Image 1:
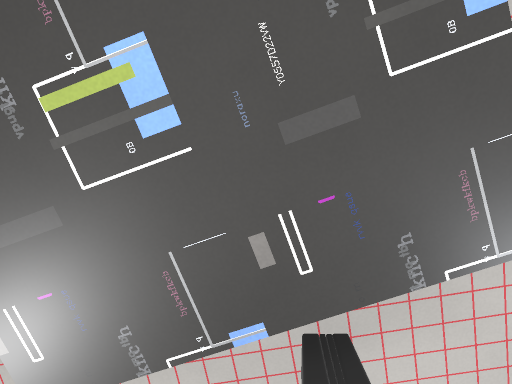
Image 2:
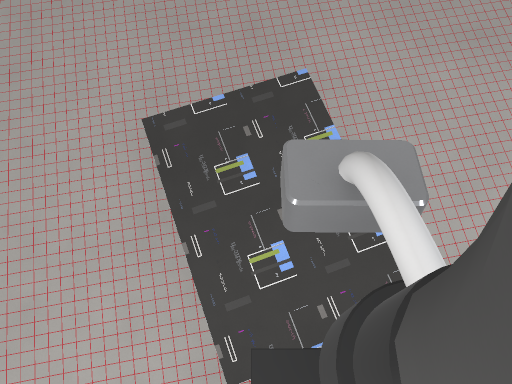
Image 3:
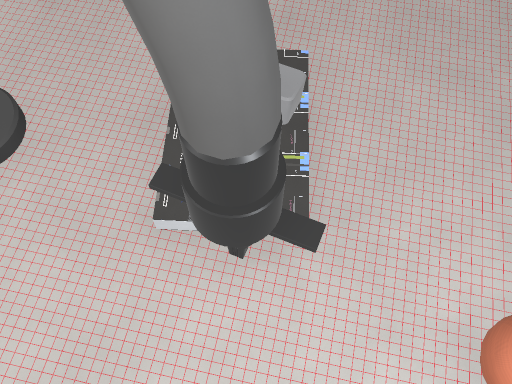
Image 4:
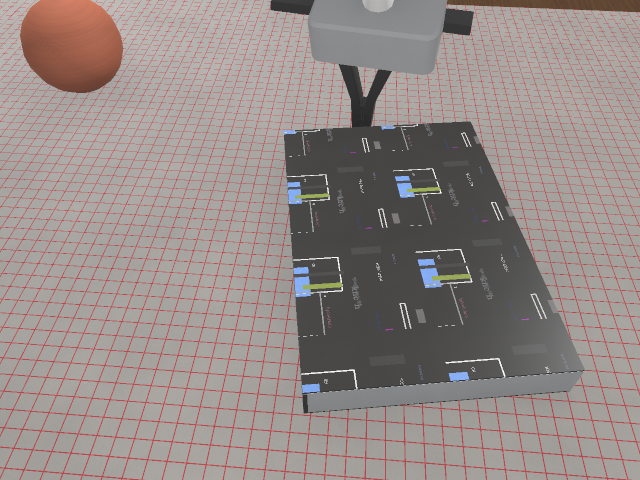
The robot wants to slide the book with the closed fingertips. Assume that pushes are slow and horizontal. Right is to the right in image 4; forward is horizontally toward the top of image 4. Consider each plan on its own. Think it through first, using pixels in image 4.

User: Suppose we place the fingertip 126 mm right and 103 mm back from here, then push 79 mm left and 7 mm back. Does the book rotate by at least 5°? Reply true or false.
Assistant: Center of mass: (402, 239)
Path: (582, 231) to (451, 240)
The line of the push goes through the center of mass.
That leaves almost no lever to turn it.
Answer: false

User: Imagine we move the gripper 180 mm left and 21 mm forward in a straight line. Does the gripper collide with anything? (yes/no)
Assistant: Path of the gripper's tip: (361, 126) to (119, 108)
Height above the table: 7 mm to 7 mm
Nothing is in the way.
Answer: no

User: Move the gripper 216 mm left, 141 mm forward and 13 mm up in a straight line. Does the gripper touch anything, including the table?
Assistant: Path of the gripper's tip: (361, 126) to (108, 16)
Height above the table: 7 mm to 21 mm
Nothing is in the way.
Answer: No

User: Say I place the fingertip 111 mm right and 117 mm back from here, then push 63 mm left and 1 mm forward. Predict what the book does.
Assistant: Center of mass: (402, 239)
Path: (564, 249) to (455, 248)
Looking along the push, its line passes 3 mm left of the center of mass.
That leaves almost no lever to turn it.
Answer: It slides along with almost no turn.

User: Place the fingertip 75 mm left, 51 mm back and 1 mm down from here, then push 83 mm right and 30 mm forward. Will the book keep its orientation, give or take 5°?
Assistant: Center of mass: (402, 239)
Path: (252, 174) to (374, 146)
Looking along the push, its line passes 89 mm left of the center of mass.
Pushing on the left turns it clockwise.
Answer: No.
